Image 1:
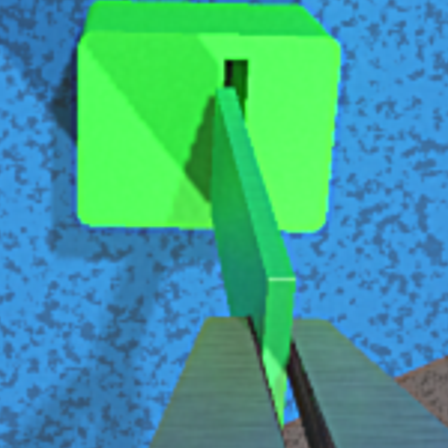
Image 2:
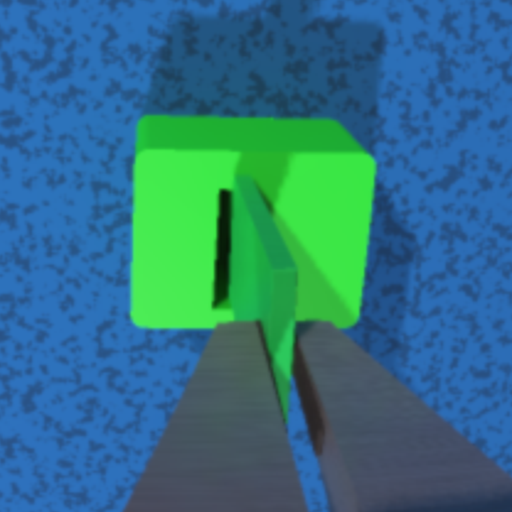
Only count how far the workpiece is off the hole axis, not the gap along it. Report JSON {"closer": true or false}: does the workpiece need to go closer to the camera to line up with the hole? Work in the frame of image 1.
{"closer": true}
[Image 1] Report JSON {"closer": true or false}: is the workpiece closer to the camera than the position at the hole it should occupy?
{"closer": false}
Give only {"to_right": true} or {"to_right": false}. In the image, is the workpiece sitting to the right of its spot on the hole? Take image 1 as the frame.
{"to_right": false}
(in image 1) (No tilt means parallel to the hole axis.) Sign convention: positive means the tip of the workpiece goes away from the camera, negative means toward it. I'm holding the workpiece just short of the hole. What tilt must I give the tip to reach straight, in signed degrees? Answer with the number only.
5
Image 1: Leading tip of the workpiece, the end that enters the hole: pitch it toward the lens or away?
Away
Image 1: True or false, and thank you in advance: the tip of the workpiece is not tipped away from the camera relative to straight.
True
